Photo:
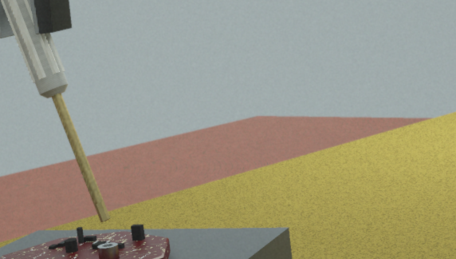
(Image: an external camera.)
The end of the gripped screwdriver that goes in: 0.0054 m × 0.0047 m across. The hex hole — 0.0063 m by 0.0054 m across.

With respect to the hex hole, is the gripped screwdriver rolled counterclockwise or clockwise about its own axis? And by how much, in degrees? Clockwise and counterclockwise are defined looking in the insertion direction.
Hard to tell from this view: somewhere between 30° clockwise and 15° counterclockwise. A closer look or another angle would help.
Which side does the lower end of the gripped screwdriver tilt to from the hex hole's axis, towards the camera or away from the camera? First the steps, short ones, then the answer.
If it were straight, the gripped screwdriver would be seen about 78° from end-on
It's seen about 86° from end-on
Its upper end leans 86 - 78 = 8° away from the camera, so its lower end points towards the camera
So: towards
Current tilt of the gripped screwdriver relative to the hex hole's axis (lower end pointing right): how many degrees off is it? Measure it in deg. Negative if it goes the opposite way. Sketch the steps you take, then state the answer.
Lower end at (105, 220)
50 mm back along its center line: (70, 131)
If it were straight, that would be at (93, 126)
The difference has a component of 23.5 px left
At about 1.94 px/mm, that's 23.5 / 1.94 = 12.1 mm
Its upper end leans asin(12.1 / 50) = 14° that way, so its lower end points right
So: 14
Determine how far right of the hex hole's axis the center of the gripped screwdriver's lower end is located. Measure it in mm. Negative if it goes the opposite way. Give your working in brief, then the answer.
Lower end at (105, 220), hex hole at (107, 245)
Gap along the axis ≈ 13.0 mm
Pushed straight in, it lands at (108, 244)
Its miss has a component of 1.4 px right
Scale that way ≈ 1.93 px/mm
Offset = 1.4 / 1.93 = 0.7 mm
So: 0.7
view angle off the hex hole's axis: 77°
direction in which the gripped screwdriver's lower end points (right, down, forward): [0.37, 0.93, 0.01]
